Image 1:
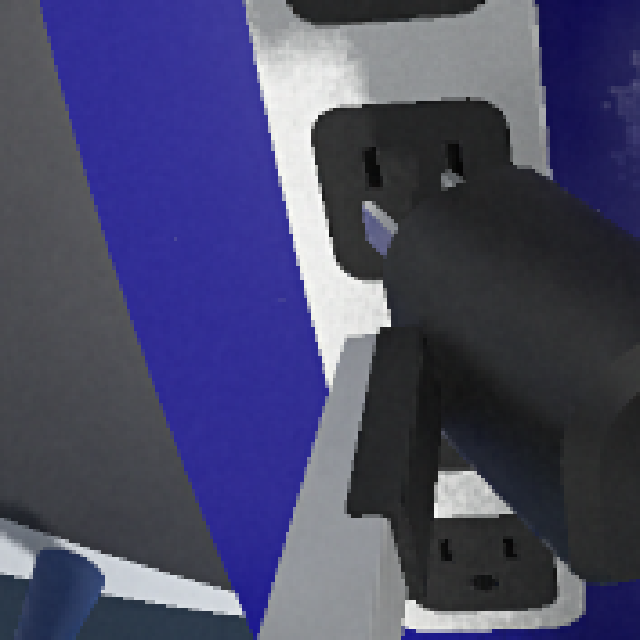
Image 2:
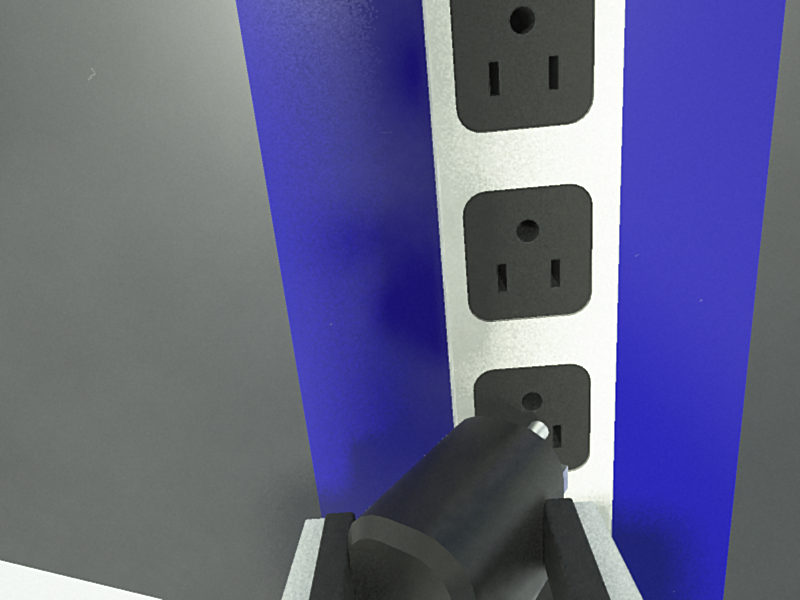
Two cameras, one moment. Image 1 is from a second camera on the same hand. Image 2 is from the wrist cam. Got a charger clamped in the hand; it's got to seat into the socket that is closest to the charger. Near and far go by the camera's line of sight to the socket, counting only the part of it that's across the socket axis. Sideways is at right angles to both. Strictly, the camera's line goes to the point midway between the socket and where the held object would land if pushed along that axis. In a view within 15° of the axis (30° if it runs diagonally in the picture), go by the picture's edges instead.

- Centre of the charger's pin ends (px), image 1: (412, 233)
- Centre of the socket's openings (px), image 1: (417, 195)
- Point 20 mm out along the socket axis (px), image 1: (404, 271)
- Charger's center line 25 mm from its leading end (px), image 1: (507, 319)
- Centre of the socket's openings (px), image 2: (532, 422)
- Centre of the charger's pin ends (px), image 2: (540, 450)
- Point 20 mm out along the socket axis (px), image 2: (548, 467)
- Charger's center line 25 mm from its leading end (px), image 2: (493, 508)
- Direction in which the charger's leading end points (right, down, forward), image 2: [0.57, -0.31, 0.76]
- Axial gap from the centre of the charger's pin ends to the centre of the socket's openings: 11.8 mm
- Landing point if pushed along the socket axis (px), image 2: (531, 424)
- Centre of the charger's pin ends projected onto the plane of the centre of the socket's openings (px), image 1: (419, 191)
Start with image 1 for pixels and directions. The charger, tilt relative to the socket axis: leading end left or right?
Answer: Left
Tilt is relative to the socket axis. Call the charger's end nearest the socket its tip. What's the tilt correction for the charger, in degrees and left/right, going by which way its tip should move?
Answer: 33° right
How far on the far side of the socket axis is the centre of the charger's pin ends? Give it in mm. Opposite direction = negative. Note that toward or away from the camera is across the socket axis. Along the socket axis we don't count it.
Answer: -0.8
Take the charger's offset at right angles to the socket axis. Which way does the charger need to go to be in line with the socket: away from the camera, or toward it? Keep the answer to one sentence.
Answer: It needs to go away from the camera.
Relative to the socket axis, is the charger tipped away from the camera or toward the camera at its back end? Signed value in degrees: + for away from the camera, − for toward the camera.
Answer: -9
